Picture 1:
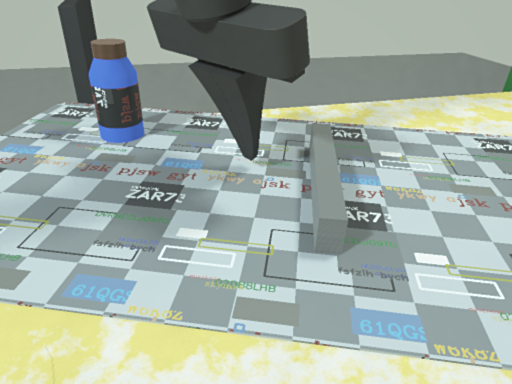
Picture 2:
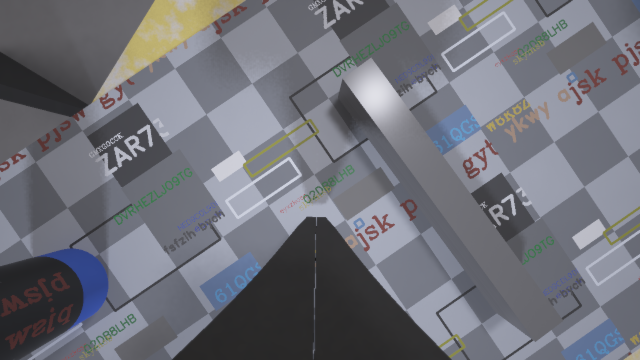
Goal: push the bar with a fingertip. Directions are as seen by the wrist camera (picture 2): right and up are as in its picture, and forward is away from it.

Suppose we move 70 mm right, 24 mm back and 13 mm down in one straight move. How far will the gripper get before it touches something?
All the way

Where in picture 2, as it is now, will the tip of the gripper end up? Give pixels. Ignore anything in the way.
(468, 258)

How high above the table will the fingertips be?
35 mm

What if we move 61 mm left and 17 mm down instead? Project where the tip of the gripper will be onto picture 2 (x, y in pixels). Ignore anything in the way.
(206, 251)
